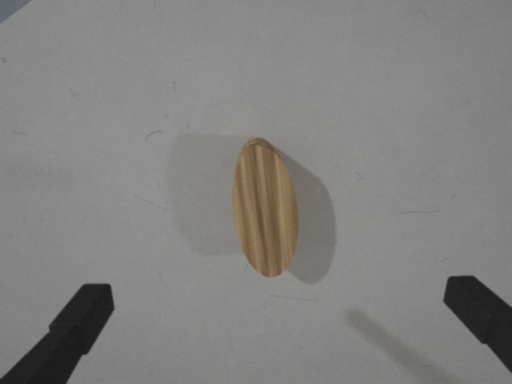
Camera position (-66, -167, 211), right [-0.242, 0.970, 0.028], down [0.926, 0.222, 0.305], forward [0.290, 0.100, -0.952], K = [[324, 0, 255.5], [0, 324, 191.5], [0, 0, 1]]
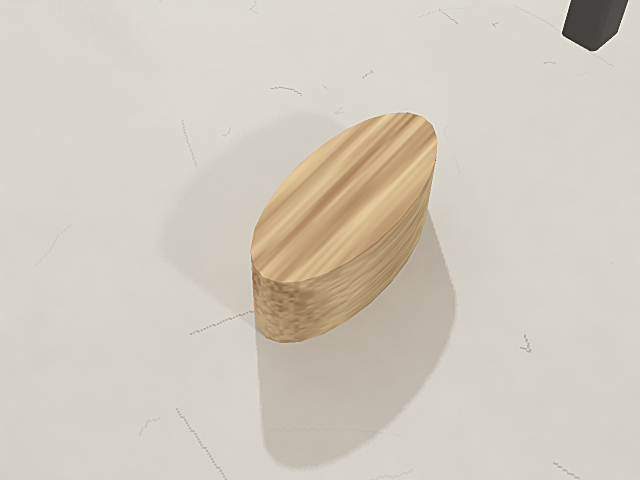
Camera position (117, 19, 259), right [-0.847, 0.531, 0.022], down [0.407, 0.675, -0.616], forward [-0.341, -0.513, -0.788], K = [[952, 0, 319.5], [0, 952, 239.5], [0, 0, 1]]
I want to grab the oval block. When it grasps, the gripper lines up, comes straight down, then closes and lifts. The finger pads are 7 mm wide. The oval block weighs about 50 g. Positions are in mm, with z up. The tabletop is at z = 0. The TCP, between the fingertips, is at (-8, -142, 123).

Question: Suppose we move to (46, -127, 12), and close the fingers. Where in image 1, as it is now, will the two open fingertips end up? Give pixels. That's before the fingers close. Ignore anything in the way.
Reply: (189, 267) and (340, 264)

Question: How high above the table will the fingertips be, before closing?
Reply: 12 mm

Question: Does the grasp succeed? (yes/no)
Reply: no

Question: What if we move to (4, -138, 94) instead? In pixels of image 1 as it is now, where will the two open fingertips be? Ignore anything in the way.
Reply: (148, 279) and (401, 274)

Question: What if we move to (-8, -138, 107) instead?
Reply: (143, 271) and (429, 265)
